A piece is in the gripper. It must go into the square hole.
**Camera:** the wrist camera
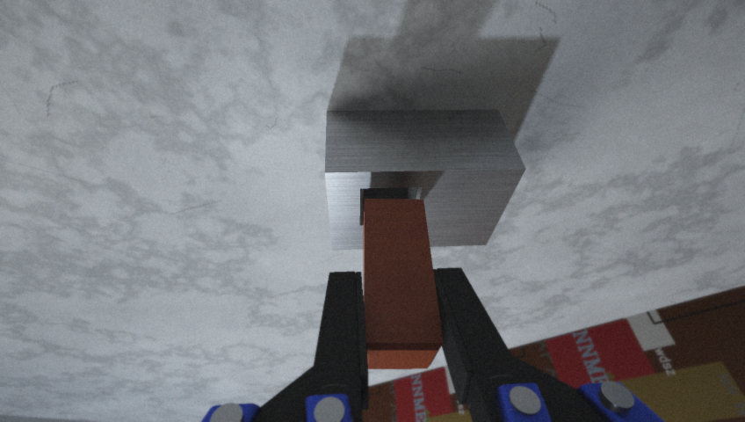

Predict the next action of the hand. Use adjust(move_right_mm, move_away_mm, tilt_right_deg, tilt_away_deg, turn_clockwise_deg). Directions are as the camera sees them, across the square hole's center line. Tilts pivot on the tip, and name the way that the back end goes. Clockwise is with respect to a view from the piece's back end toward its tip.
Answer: adjust(-0.4, 4.6, 3, 0, 0)

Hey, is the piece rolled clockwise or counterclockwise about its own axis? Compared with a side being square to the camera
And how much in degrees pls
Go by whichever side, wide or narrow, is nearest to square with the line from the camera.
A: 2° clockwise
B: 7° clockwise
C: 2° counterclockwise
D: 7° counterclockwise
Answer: B

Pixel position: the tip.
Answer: [391, 214]

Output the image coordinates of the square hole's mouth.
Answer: [389, 207]

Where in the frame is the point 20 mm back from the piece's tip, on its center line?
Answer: [395, 274]

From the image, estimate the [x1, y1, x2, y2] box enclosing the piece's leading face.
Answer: [367, 198, 418, 228]

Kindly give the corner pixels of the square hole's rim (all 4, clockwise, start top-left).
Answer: [363, 190], [418, 189], [411, 222], [362, 223]

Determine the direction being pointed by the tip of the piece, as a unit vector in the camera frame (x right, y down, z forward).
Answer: [-0.01, -0.78, 0.63]

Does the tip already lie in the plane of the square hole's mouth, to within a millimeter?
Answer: no

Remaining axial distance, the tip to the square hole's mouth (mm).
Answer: 6.4 mm

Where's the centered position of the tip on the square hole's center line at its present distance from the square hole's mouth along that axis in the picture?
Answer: [391, 223]

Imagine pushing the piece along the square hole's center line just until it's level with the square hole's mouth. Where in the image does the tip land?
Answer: [389, 198]
